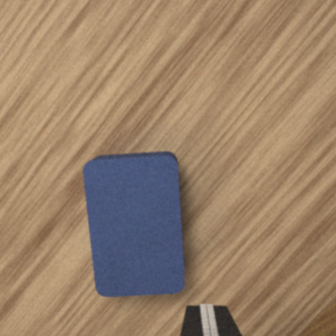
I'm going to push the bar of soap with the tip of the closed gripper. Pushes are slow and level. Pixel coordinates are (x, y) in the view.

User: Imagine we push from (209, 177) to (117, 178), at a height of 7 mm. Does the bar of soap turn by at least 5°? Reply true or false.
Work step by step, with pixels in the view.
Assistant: In the view, it goes mostly left.
The center of mass is at (137, 223).
The push's line passes above the center of mass.
Pushing left, above the center of mass, turns it counterclockwise.
Answer: true
